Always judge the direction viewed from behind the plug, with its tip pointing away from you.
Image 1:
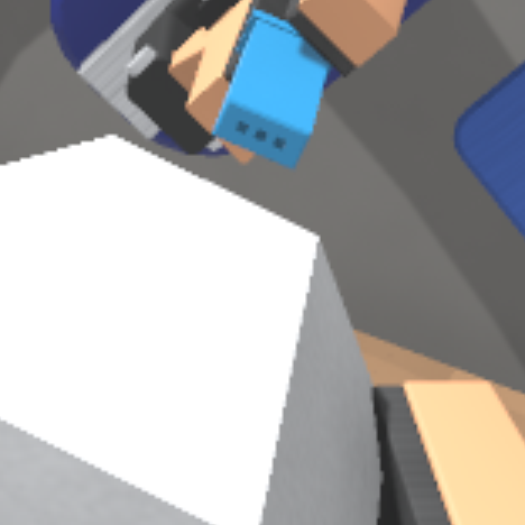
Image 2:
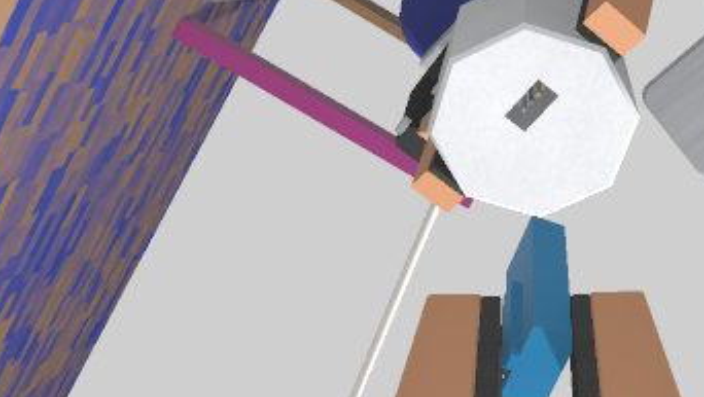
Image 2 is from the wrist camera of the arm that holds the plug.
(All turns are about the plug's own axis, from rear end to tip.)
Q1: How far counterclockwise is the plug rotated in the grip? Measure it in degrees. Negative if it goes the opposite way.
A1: -22
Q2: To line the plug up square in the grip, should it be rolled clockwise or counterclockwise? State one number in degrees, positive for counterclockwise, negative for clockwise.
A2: 22
